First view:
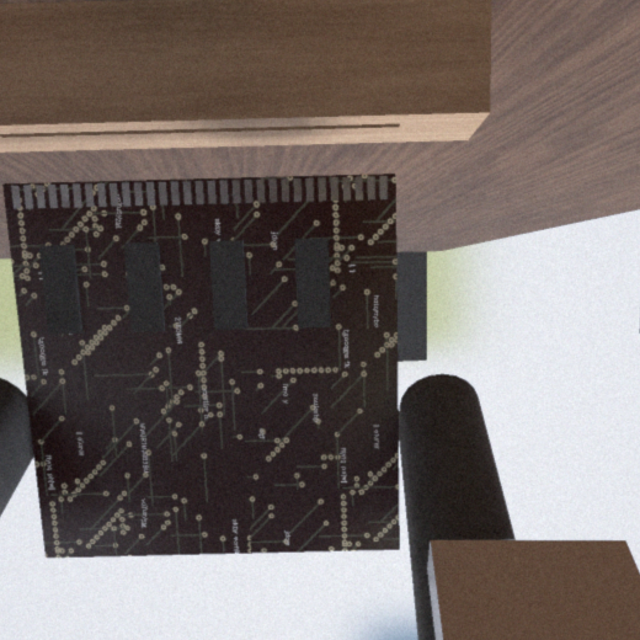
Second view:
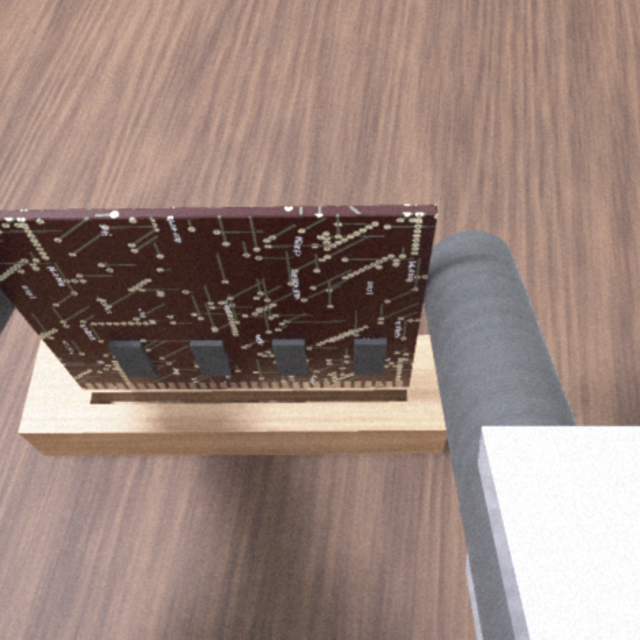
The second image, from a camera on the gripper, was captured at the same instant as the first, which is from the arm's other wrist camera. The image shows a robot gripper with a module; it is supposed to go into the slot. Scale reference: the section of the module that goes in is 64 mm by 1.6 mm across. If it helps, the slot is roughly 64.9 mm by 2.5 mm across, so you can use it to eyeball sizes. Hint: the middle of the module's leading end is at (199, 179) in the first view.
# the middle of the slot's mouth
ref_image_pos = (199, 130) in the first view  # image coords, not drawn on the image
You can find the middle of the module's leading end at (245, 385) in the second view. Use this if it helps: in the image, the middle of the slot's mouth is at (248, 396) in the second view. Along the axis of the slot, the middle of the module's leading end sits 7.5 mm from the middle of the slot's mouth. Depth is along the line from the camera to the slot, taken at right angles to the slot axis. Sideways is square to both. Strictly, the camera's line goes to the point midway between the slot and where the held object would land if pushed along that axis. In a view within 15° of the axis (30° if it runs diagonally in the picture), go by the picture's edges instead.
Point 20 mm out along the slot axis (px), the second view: (236, 360)
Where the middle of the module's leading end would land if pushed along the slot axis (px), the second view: (249, 397)
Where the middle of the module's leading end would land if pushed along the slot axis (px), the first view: (196, 130)
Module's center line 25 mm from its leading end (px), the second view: (229, 334)
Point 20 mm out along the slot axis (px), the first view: (207, 257)

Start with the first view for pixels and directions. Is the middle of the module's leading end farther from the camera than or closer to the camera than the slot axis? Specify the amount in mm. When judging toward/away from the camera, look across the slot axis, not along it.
0.1 mm closer

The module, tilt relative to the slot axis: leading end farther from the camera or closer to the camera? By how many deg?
0°

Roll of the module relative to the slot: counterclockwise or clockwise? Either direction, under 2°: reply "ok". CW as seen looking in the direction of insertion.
ok

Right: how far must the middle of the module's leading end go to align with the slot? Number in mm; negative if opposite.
0.4

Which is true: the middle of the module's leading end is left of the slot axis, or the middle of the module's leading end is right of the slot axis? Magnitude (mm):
0.4 mm left
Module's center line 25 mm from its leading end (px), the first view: (209, 332)
